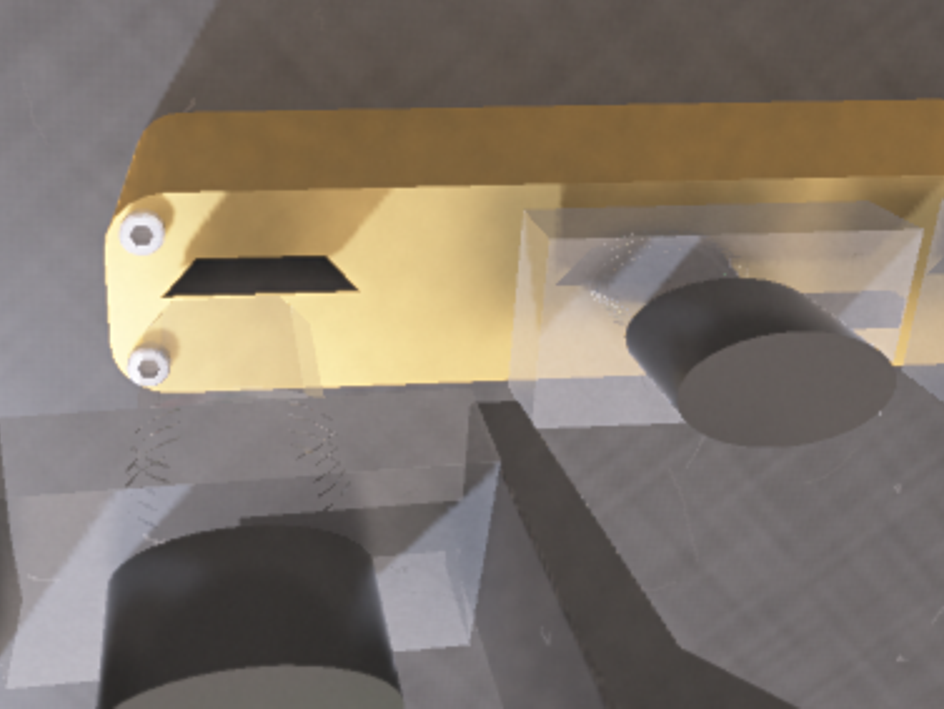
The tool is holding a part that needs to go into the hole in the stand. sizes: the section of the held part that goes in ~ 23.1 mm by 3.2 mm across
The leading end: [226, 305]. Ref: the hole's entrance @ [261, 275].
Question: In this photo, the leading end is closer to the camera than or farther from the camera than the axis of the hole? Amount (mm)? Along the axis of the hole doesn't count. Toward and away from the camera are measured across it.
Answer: 2.4 mm farther
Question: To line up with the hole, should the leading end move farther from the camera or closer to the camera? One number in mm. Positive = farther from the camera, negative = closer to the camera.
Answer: -2.4
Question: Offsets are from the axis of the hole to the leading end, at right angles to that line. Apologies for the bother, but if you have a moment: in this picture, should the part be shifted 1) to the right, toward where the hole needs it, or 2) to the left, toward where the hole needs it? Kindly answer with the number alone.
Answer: 1
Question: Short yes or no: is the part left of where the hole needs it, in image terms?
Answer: Yes
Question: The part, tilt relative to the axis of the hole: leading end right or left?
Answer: left
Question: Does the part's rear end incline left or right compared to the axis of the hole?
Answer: right
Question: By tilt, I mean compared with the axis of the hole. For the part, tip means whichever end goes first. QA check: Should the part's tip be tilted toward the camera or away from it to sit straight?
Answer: The tip should be tilted 9° away from the camera.
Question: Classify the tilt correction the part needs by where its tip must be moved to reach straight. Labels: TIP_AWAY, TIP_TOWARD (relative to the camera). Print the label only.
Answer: TIP_AWAY
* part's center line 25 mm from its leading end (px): [234, 446]
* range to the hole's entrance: 12.2 cm
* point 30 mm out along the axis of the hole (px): [271, 403]
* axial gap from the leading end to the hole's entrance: 3.9 mm
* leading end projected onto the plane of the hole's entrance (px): [226, 292]
